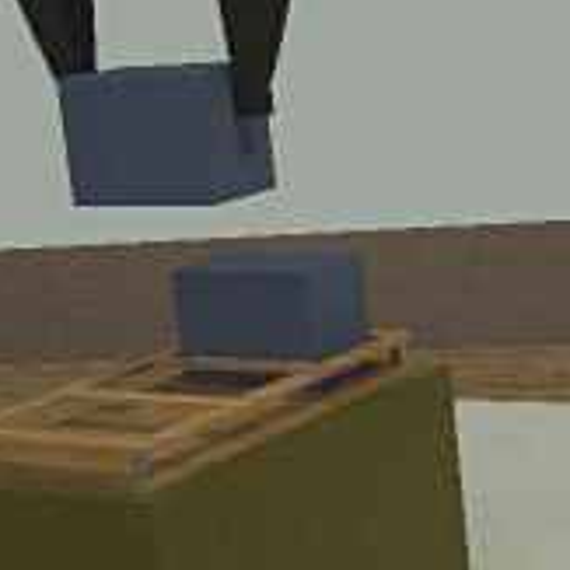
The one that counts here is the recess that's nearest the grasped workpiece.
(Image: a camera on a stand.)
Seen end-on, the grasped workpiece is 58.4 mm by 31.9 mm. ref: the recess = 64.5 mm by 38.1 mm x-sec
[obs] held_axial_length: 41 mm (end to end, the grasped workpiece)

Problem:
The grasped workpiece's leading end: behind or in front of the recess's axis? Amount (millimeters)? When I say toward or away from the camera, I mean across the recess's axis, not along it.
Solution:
Can't tell exactly from this view: probably between 6 mm in front and 16 mm behind. A closer look or another angle would help.
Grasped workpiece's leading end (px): (174, 197)
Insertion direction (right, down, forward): [0.10, 0.97, 0.23]
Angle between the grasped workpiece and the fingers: 0°
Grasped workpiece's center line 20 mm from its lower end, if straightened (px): (166, 135)
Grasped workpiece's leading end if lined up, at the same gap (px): (170, 197)
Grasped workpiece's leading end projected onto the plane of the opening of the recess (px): (197, 379)
